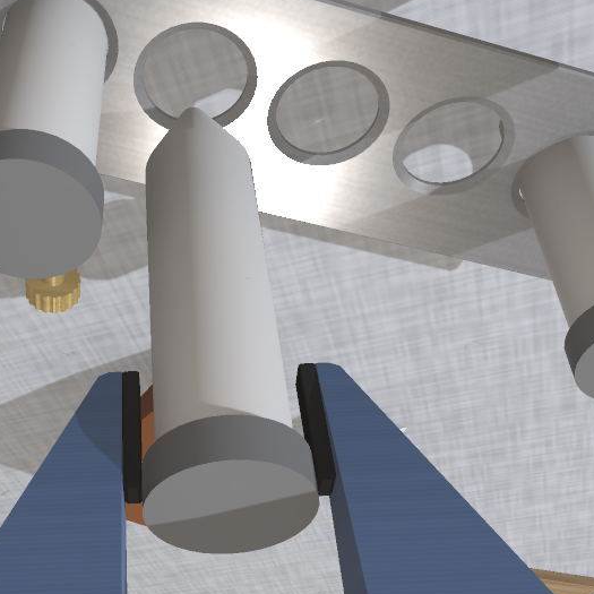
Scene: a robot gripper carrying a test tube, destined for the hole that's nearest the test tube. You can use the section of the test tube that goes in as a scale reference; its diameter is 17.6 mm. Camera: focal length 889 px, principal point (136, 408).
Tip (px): (192, 118)
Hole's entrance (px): (195, 81)
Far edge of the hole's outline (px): (195, 126)
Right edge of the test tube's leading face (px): (205, 117)
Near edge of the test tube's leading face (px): (192, 107)
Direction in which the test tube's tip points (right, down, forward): [-0.02, -0.78, 0.62]
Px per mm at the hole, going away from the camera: 5.2
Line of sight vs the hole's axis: 32 degrees
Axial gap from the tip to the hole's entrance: 2.2 mm
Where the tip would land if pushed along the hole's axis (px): (192, 110)
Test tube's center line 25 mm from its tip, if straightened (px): (193, 211)
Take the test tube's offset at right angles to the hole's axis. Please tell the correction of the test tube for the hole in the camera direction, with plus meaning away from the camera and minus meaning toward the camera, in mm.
-5.8 mm
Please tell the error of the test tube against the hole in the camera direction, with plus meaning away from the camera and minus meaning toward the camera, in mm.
+5.8 mm
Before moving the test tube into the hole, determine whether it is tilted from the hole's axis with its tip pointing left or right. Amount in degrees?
3 degrees left
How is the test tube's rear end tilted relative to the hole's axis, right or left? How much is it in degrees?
3 degrees right
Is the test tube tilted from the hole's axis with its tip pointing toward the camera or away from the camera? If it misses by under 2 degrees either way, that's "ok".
ok
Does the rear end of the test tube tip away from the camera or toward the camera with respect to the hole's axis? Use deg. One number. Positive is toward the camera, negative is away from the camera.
1
